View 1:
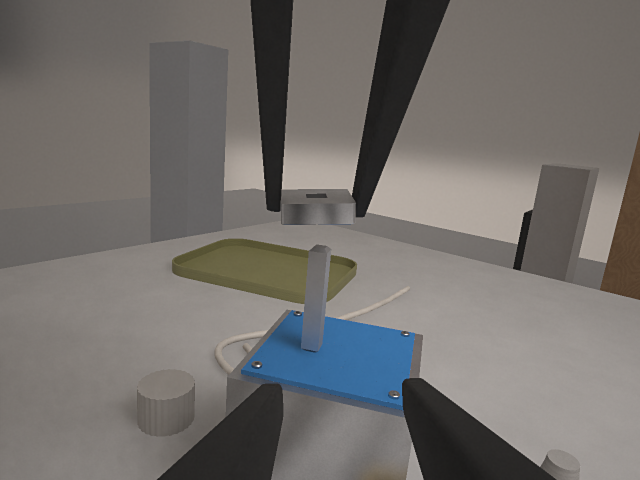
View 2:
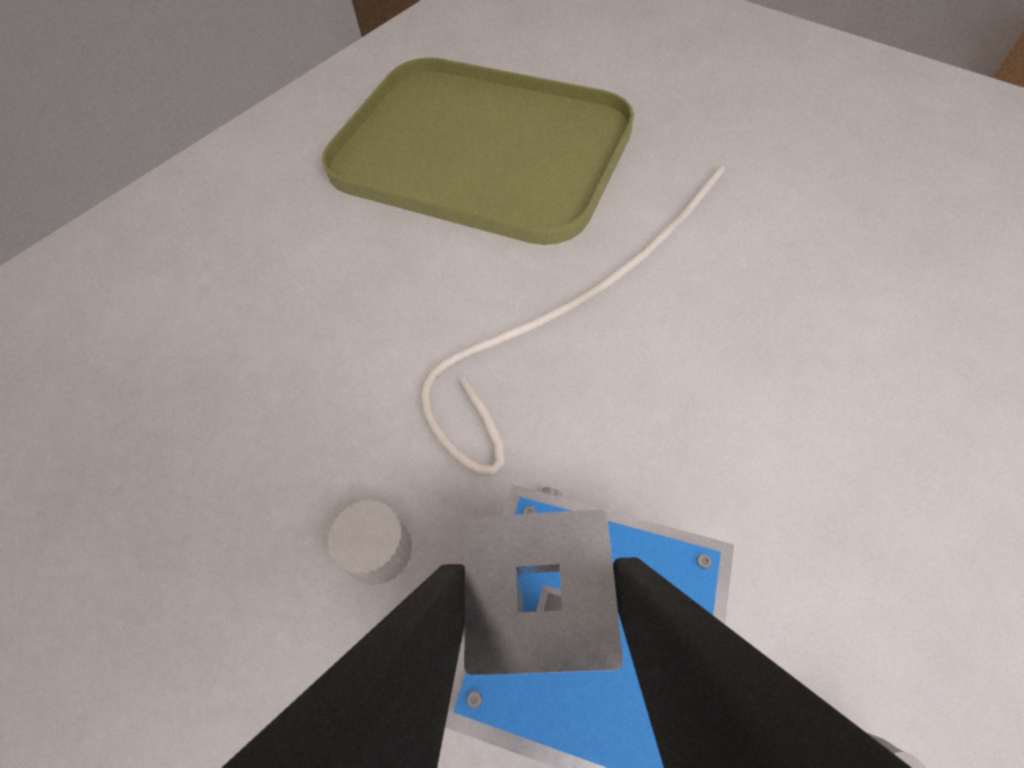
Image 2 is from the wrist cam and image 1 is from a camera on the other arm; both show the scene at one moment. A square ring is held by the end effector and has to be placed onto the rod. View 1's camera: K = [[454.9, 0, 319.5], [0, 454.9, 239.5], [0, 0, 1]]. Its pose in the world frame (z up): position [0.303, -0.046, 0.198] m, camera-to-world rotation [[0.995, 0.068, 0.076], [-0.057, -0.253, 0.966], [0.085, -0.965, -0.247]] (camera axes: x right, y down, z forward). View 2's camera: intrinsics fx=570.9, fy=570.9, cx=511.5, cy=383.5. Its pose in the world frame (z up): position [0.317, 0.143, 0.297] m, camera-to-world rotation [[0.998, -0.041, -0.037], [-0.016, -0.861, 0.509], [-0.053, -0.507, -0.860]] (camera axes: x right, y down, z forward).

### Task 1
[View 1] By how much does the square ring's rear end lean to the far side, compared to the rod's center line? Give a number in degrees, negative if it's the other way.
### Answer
-3

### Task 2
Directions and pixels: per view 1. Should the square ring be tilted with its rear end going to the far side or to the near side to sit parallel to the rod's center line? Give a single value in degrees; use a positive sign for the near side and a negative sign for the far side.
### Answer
-3

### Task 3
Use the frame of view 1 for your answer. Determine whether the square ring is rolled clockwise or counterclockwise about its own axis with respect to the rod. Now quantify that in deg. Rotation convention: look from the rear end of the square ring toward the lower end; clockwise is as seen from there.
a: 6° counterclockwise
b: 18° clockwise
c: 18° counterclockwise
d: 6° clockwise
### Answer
c
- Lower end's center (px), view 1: (316, 215)
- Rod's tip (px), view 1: (320, 246)
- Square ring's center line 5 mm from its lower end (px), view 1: (316, 205)
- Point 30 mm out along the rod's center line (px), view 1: (325, 185)
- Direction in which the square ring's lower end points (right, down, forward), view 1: [0.00, 0.95, 0.30]
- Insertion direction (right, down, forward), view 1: [-0.08, 0.97, 0.25]
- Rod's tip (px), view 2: (555, 605)
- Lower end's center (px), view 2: (542, 594)
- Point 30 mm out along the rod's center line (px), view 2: (557, 581)
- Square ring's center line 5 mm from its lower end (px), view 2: (540, 591)
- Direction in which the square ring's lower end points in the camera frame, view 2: [0.14, 0.46, 0.88]
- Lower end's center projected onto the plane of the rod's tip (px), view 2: (542, 605)
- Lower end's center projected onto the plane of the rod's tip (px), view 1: (313, 245)
